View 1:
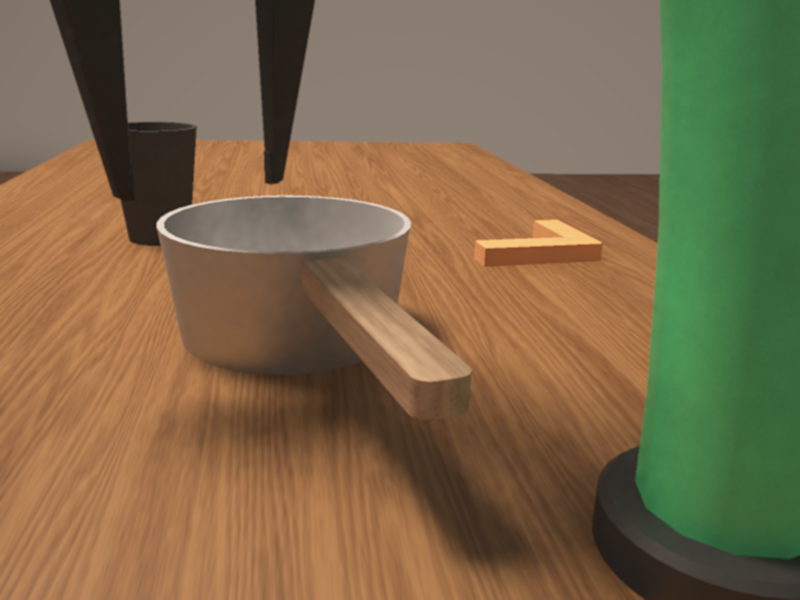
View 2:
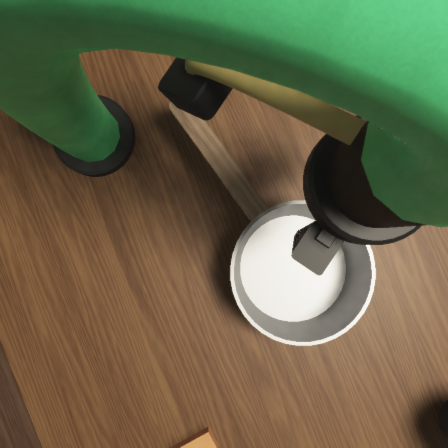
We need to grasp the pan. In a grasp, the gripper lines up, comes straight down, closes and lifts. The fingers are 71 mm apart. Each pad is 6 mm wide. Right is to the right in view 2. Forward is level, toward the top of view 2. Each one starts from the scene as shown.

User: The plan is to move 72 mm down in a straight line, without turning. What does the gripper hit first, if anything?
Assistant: Nothing

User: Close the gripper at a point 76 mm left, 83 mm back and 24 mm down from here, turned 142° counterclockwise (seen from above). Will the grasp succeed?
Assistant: No

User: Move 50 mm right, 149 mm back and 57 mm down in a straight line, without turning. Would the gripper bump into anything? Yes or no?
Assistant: Yes
